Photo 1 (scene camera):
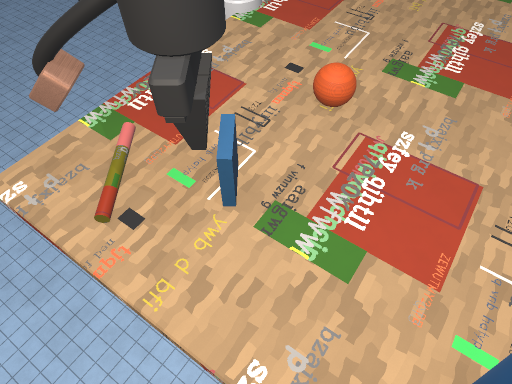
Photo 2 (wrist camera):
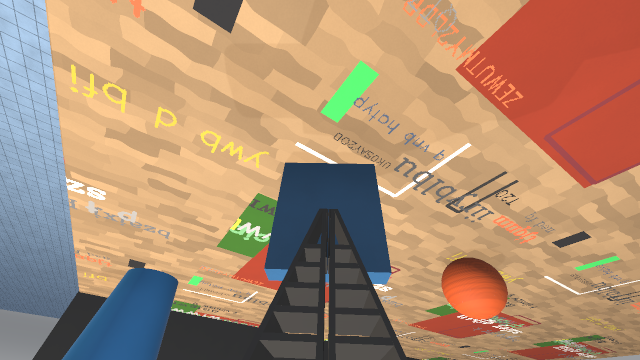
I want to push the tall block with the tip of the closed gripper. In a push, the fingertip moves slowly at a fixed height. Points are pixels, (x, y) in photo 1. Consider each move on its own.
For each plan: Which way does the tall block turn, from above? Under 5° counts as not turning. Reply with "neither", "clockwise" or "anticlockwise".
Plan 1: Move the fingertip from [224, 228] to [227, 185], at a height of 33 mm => neither
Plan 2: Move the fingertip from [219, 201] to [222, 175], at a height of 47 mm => neither
